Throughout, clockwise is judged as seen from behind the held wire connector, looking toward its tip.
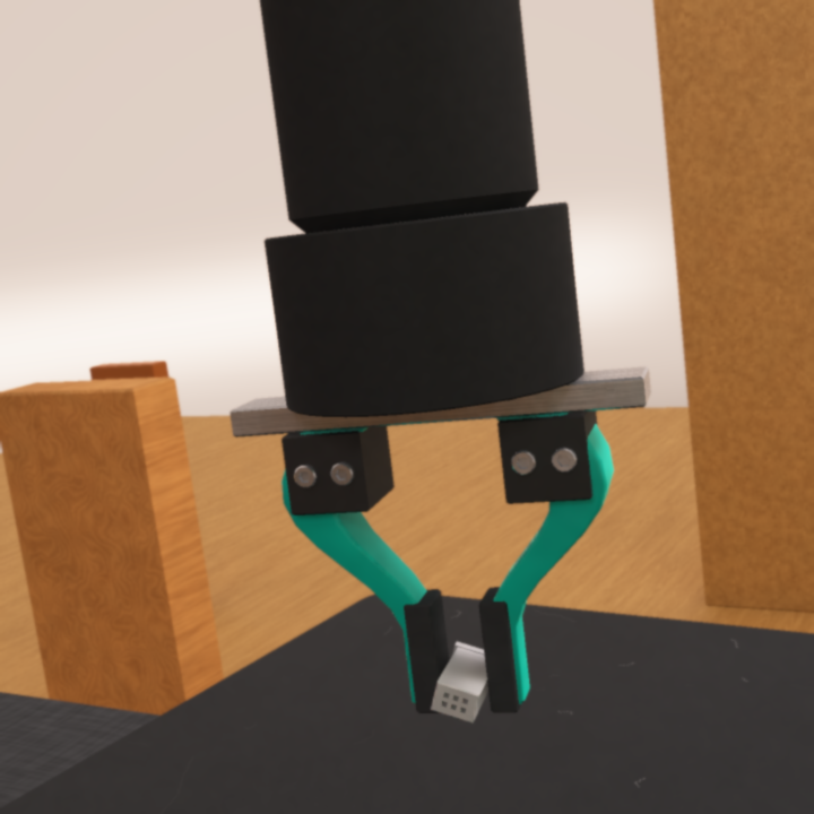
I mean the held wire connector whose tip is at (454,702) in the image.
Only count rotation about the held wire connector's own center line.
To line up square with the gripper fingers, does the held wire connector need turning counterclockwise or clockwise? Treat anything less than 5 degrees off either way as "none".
clockwise
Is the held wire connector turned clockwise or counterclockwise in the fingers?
counterclockwise
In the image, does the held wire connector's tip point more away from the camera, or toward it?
toward
